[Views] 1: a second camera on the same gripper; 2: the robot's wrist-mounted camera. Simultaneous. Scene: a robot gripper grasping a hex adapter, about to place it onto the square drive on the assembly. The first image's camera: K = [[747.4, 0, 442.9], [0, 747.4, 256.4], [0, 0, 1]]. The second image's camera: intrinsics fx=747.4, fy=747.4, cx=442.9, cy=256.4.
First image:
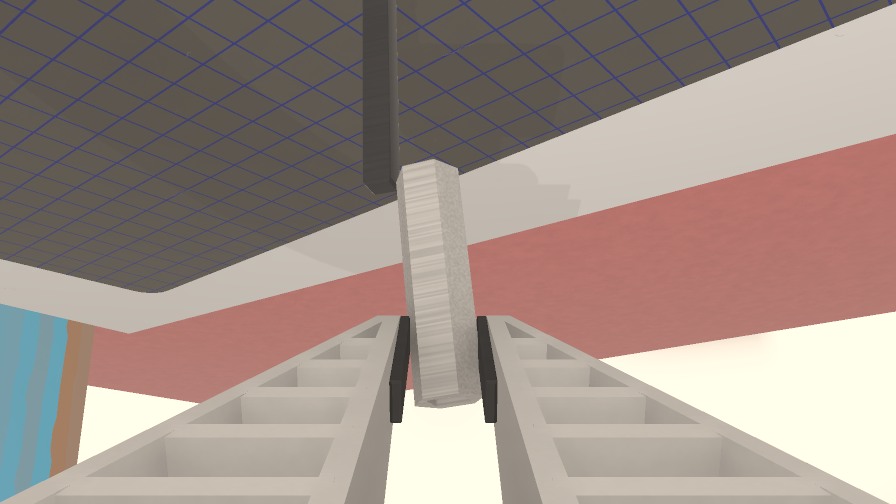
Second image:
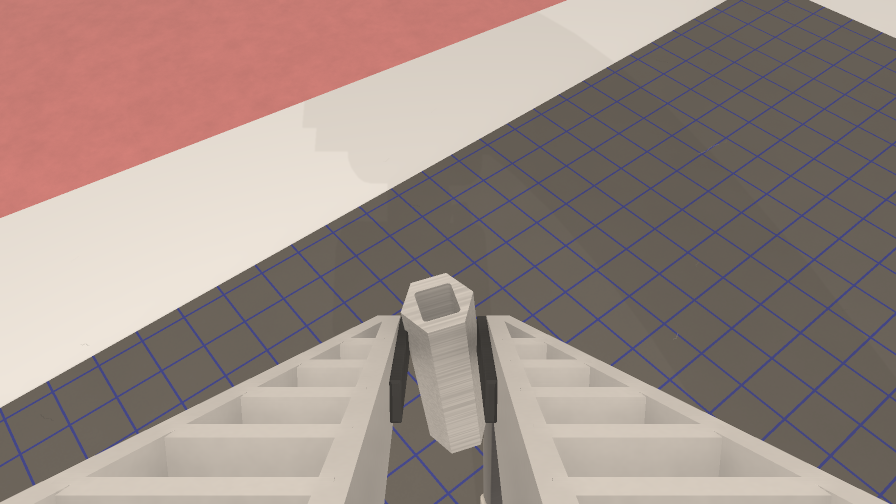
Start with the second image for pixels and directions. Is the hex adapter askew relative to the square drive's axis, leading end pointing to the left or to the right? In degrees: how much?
3.3 degrees right
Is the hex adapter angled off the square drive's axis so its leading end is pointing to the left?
no
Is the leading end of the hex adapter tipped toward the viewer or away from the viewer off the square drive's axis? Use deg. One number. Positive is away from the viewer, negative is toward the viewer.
1.2
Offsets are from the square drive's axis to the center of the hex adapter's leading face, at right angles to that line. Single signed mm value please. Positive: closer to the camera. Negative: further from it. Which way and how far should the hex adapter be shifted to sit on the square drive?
-7.5
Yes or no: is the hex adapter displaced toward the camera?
Yes
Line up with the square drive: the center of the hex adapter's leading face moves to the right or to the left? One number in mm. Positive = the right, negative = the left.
9.5
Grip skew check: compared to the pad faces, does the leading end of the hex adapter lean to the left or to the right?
right
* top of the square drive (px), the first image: [381, 188]
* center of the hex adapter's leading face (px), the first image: [426, 174]
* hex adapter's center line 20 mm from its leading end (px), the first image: [435, 265]
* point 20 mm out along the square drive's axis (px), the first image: [382, 277]
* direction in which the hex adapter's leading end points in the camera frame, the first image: [-0.10, -0.92, 0.37]
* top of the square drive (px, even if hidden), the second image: [501, 398]
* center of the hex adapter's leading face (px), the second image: [458, 426]
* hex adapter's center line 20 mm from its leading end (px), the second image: [450, 380]
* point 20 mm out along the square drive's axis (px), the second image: [502, 349]
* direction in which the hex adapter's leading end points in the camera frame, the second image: [0.10, 0.64, 0.76]
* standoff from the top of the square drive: 0.8 mm
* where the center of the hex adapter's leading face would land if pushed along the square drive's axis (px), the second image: [458, 428]
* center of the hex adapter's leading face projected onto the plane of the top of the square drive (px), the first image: [426, 170]
